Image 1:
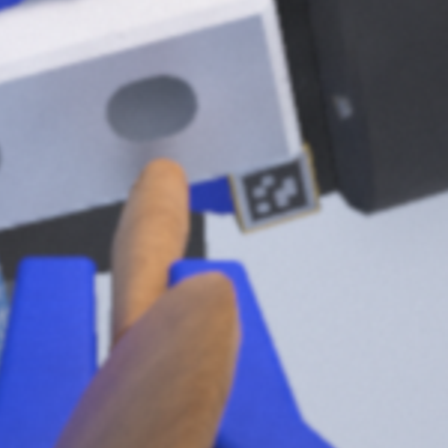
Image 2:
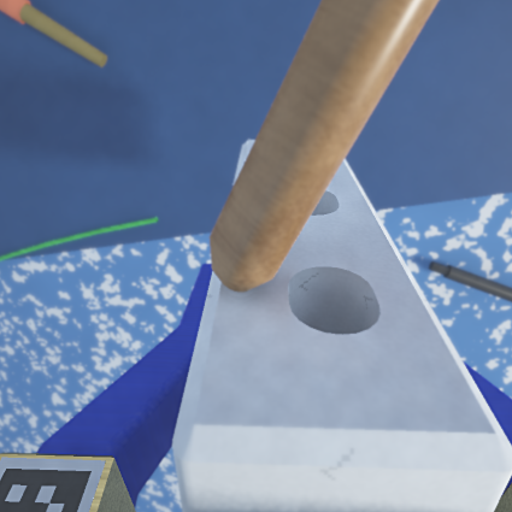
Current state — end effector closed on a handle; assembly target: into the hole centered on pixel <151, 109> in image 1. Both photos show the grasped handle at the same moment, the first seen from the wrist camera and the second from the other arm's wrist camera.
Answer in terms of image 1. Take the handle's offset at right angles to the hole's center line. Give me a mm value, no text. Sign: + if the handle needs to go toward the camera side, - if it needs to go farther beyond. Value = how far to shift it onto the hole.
14.3
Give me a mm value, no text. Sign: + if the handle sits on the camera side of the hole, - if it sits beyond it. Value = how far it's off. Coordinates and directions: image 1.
-14.3
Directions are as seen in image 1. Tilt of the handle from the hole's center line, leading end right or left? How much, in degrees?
right, 3 deg
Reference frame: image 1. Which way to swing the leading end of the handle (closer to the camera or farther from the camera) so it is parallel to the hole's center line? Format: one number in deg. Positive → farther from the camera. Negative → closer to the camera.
-25
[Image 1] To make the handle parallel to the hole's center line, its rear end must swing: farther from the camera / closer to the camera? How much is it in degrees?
farther, 25 deg
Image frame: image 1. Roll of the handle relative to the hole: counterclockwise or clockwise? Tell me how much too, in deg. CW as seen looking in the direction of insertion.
counterclockwise, 42 deg
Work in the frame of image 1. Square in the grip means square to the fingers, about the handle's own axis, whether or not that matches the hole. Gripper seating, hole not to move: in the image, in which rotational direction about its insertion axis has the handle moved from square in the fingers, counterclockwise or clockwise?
Clockwise
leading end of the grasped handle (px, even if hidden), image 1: (158, 185)
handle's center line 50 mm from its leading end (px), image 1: (146, 259)
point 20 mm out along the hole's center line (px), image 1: (161, 177)
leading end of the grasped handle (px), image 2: (230, 276)
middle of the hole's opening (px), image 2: (332, 296)
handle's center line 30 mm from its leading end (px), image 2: (339, 70)
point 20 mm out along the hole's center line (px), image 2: (347, 153)
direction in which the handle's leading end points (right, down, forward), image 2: [-0.43, 0.80, 0.43]
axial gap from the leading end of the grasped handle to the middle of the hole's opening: 1.4 mm
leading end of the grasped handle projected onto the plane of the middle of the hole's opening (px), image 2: (230, 284)
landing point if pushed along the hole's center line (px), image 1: (157, 181)
